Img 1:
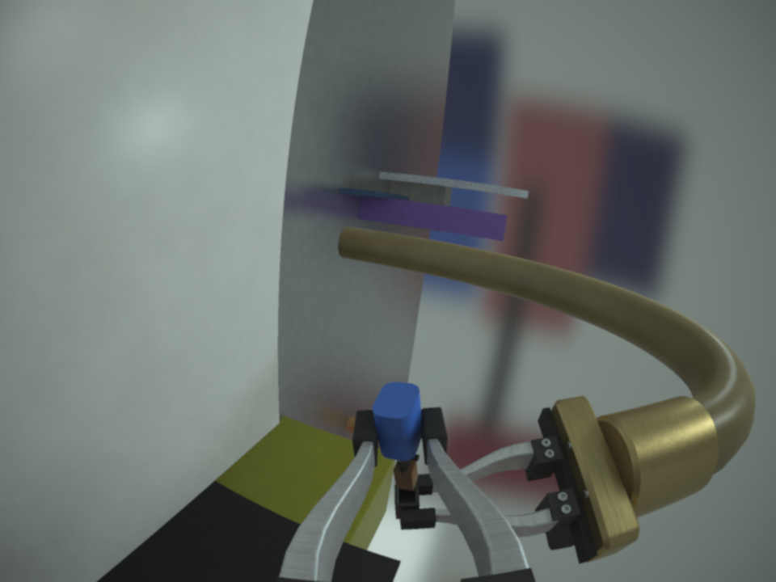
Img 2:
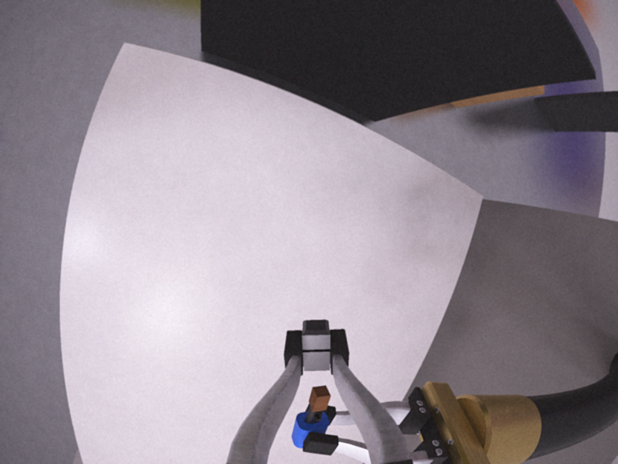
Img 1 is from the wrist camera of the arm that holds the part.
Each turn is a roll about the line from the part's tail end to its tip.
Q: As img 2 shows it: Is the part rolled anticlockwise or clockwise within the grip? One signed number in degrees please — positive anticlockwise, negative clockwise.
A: +18.1

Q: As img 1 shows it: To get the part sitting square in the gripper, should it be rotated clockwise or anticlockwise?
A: anticlockwise

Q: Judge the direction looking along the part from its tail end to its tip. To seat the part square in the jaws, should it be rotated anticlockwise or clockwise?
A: anticlockwise

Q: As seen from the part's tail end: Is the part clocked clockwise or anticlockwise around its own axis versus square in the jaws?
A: clockwise

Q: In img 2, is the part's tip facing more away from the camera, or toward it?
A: toward
